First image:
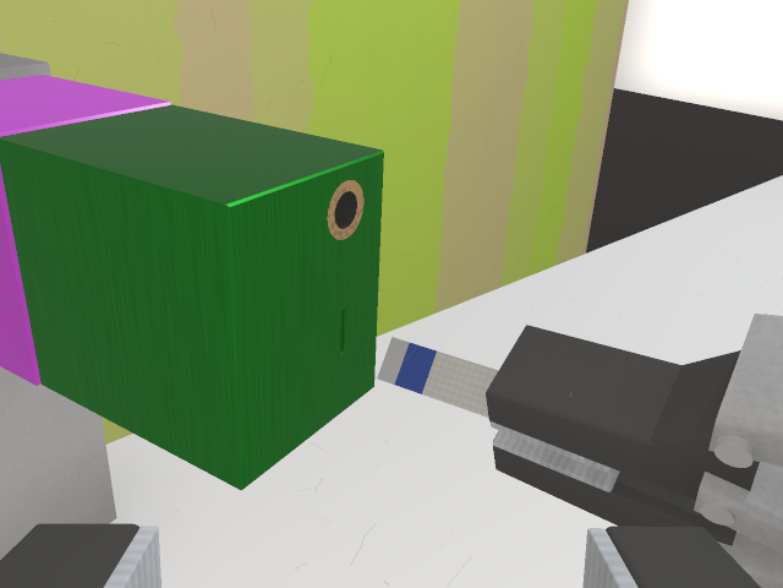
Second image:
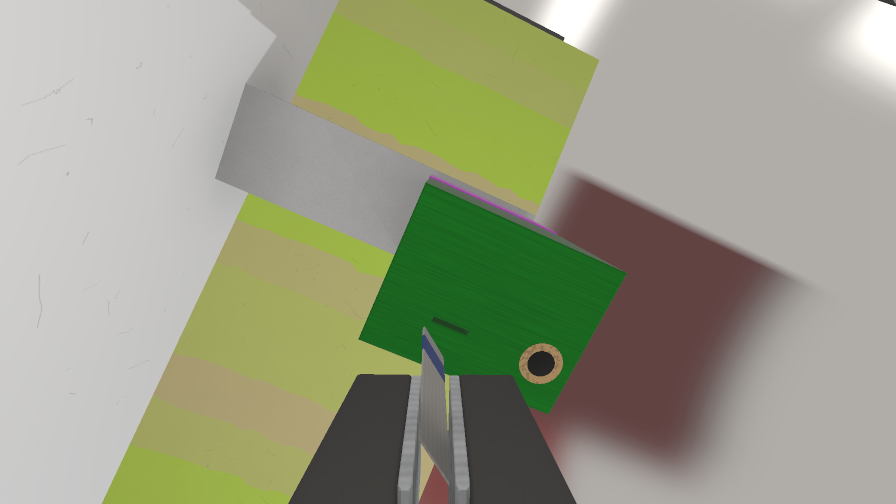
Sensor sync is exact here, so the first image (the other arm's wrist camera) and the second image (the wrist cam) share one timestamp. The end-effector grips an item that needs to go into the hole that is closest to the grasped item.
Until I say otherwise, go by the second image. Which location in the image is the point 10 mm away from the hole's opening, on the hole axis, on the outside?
(451, 344)
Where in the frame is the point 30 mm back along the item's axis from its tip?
(434, 436)
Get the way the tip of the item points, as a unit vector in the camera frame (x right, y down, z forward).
[-0.04, -0.23, 0.97]
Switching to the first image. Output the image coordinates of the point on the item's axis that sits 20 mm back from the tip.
(477, 388)
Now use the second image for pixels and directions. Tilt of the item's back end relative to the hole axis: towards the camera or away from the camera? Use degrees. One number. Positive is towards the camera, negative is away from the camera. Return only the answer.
-1
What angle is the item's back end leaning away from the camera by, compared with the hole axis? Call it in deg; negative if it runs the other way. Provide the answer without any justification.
1
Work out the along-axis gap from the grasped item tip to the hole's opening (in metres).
0.0088 m
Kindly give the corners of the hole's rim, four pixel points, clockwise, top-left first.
(433, 317), (468, 331), (466, 335), (431, 321)
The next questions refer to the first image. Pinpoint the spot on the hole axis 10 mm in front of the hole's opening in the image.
(386, 347)
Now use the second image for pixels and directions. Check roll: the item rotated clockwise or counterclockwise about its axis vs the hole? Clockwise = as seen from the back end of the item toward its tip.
Clockwise
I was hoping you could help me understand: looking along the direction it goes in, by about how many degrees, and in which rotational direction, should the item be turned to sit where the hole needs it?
38° counterclockwise
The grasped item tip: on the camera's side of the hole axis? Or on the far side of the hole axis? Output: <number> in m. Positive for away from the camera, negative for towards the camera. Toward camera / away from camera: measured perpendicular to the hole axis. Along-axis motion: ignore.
0.0000
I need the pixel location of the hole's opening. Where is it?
(450, 326)
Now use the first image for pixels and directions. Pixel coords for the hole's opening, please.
(343, 331)
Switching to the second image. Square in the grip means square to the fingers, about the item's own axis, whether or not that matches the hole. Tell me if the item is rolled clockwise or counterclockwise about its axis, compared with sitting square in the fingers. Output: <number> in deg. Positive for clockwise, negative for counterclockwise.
-29
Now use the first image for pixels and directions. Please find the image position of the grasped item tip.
(385, 357)
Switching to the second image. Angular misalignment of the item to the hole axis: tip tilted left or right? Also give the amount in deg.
Left, 1°
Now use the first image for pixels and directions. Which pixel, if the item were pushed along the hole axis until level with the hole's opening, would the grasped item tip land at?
(348, 344)
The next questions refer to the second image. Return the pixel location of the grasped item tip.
(433, 342)
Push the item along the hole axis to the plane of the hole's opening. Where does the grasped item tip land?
(433, 326)
